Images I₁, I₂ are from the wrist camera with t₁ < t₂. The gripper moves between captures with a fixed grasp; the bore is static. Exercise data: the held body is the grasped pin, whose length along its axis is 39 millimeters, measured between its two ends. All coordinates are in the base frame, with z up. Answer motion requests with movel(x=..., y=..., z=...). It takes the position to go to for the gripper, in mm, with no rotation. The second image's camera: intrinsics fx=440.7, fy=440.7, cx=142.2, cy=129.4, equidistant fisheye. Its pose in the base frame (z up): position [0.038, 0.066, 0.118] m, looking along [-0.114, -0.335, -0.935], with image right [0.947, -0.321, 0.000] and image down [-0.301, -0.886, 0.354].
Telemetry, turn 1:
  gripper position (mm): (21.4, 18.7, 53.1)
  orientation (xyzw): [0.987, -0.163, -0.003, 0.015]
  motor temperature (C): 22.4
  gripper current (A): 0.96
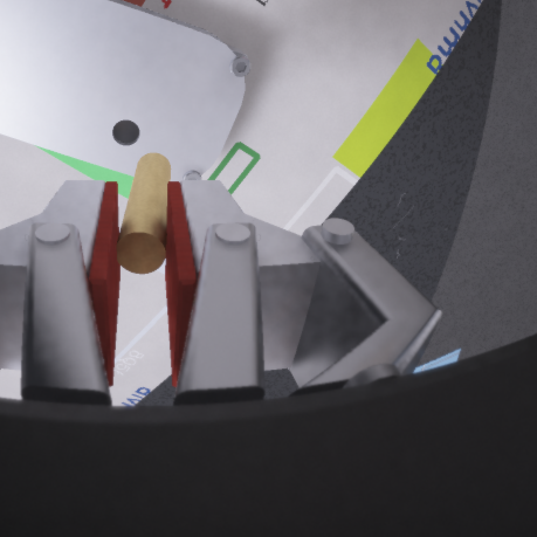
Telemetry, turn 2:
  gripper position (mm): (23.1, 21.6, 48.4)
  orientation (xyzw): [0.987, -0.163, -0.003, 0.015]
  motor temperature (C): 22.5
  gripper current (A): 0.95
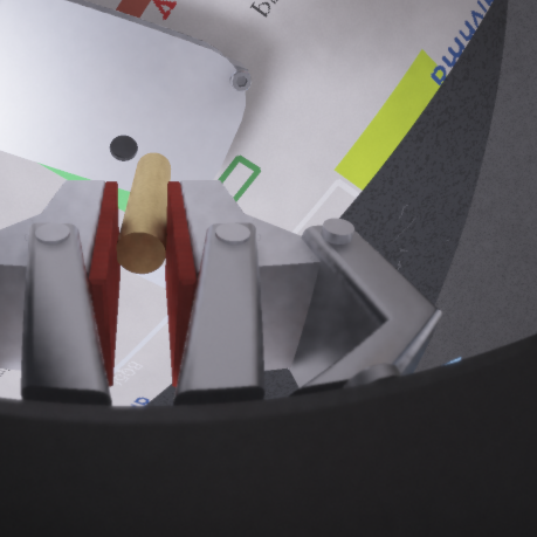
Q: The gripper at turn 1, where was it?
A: (21.4, 18.7, 53.1)
